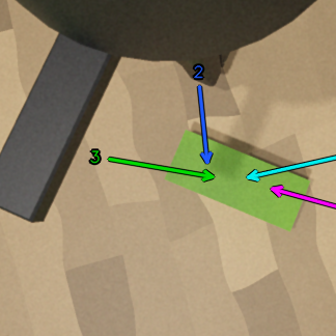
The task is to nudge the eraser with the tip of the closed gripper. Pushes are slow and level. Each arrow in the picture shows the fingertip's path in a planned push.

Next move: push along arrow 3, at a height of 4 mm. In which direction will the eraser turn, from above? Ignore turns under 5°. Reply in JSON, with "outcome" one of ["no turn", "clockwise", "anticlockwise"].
{"outcome": "no turn"}
